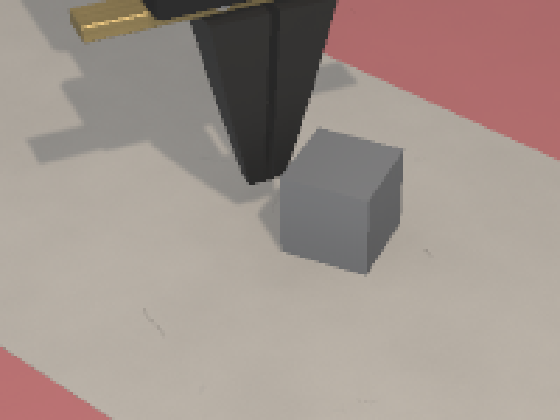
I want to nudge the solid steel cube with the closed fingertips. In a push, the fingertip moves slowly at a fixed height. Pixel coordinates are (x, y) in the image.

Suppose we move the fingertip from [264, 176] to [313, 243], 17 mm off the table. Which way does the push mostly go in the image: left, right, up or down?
down

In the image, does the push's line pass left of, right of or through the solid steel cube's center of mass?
Left of it

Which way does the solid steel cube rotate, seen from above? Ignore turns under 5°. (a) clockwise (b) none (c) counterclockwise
c
